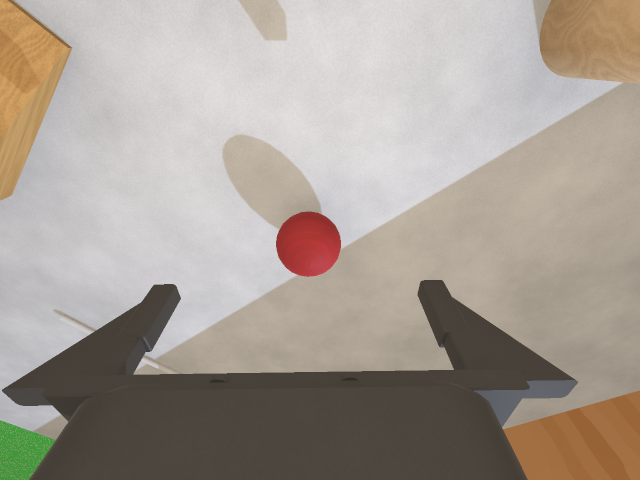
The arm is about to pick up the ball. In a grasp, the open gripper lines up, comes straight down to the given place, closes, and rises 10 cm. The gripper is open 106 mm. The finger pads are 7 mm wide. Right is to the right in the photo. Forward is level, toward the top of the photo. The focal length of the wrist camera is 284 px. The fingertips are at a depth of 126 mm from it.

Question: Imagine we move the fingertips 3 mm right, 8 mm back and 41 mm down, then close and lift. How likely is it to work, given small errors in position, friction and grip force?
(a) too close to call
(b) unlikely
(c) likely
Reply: a

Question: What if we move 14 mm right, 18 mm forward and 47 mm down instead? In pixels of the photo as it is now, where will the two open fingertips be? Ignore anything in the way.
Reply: (231, 206) and (425, 203)
